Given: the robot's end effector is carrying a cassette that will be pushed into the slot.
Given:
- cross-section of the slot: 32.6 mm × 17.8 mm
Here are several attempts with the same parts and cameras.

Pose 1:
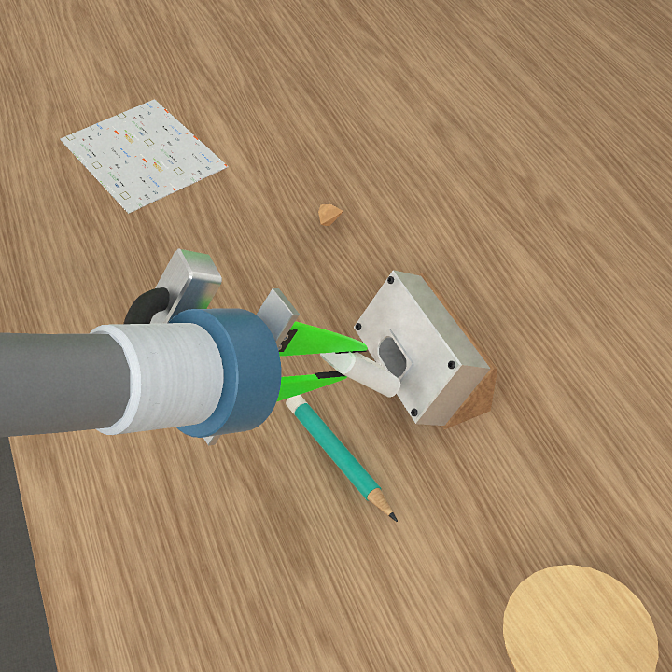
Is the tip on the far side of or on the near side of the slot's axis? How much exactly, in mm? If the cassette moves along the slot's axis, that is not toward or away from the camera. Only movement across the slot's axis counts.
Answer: Near side, 8.1 mm

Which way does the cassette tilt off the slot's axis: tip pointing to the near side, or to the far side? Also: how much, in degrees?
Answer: Far side, 14 degrees

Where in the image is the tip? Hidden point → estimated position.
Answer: (384, 381)

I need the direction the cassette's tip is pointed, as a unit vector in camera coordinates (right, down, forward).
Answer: [0.53, 0.30, 0.79]

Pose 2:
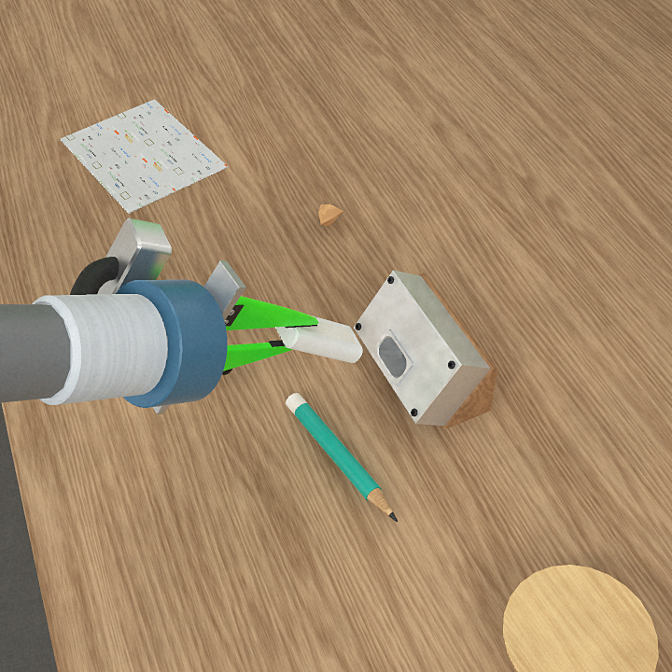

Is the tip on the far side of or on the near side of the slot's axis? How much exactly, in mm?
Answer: Far side, 7.2 mm

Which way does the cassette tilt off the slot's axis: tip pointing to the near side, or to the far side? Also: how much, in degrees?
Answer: Far side, 4 degrees

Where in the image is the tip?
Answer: (351, 344)

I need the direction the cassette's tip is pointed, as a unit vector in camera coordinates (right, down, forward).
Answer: [0.70, 0.18, 0.69]

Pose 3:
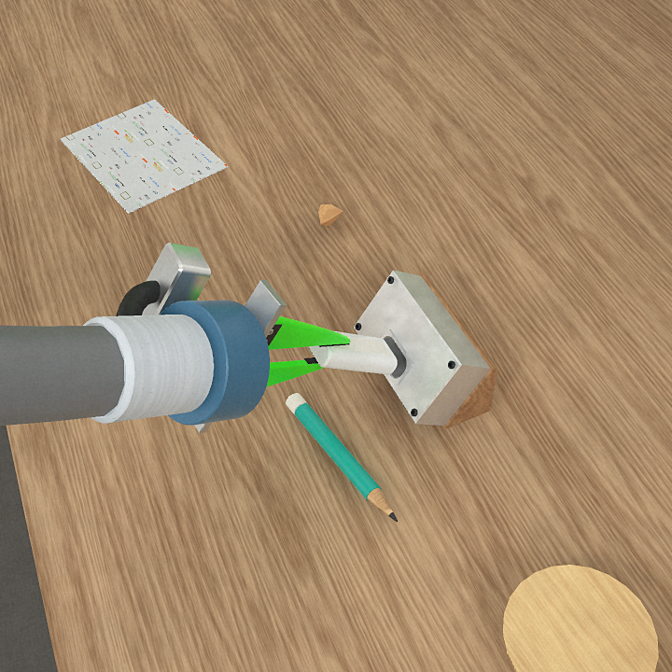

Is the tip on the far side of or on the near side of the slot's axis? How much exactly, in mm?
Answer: 0.0 mm

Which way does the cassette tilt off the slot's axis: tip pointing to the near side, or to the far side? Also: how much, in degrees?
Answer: 0 degrees

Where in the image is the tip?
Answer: (386, 356)

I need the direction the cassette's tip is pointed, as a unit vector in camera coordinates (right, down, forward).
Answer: [0.76, 0.11, 0.64]

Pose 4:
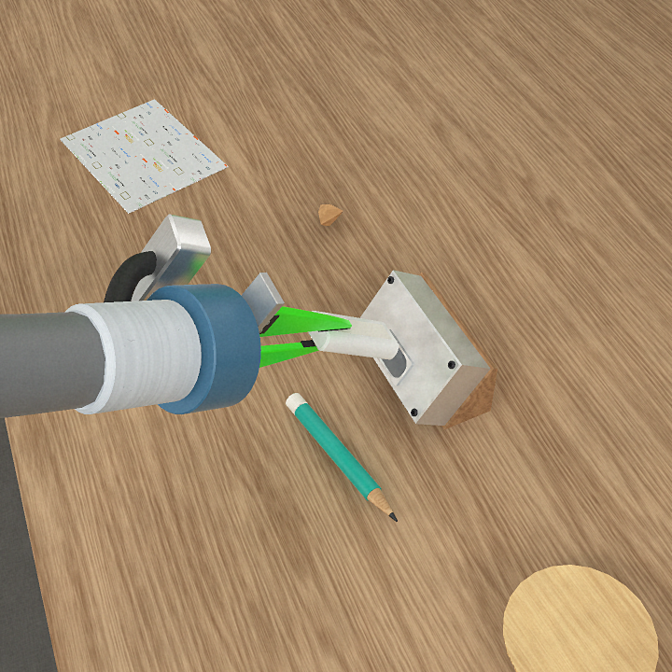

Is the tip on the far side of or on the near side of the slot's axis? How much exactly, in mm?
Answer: Near side, 15.9 mm

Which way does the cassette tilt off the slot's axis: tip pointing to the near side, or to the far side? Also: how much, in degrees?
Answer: 0 degrees

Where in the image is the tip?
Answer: (386, 340)

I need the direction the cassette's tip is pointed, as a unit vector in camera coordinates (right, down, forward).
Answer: [0.76, 0.11, 0.64]
